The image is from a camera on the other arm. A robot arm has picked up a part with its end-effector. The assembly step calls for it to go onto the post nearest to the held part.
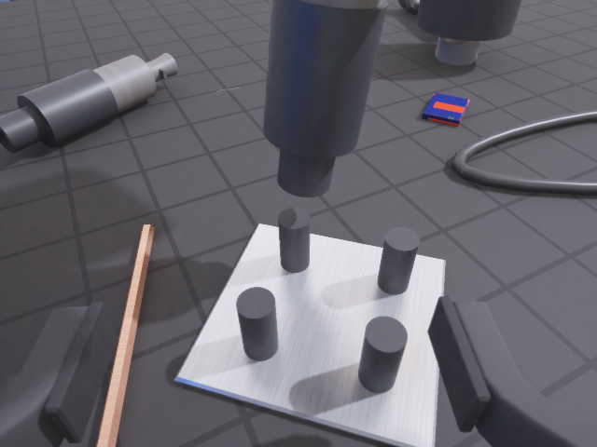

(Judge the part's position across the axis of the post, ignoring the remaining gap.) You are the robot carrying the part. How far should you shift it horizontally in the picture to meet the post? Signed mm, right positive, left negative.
-3.0 mm

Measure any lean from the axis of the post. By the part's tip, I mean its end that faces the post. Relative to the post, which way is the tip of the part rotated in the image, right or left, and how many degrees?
Left, 7 degrees

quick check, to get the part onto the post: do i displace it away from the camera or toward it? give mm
toward the camera, 2.9 mm

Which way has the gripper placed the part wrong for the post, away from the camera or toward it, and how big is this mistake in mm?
Away from the camera, 2.9 mm.

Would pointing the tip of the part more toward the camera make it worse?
Yes
